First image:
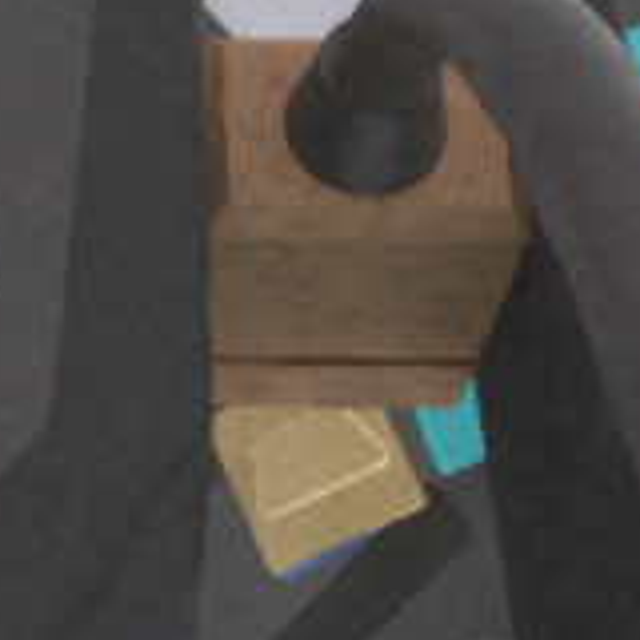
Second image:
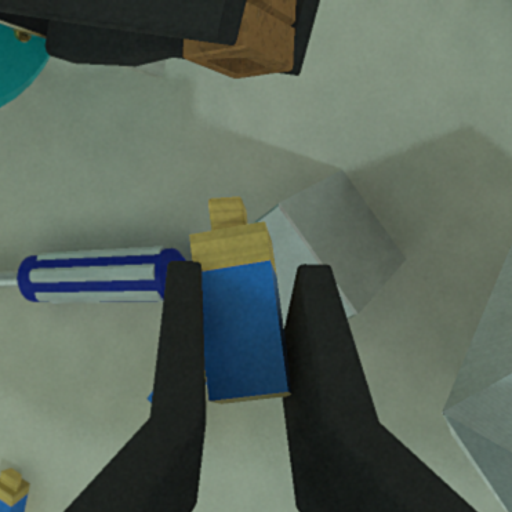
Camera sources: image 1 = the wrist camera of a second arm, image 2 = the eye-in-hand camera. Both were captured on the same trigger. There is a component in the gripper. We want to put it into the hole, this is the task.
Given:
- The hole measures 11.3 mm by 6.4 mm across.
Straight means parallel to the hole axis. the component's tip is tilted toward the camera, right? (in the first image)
yes
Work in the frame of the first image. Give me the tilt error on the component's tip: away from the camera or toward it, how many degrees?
Toward the camera, 17°
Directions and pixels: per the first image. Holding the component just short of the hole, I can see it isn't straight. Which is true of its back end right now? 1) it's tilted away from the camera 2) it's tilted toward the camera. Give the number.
1
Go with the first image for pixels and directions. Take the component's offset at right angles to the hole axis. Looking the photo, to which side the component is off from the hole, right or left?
Right
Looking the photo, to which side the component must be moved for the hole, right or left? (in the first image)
Left
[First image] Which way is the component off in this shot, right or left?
It's off to the right.
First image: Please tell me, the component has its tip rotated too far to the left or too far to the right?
Too far to the left.
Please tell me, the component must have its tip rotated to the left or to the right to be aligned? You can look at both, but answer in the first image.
To the right.
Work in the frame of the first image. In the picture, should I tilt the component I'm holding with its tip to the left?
No
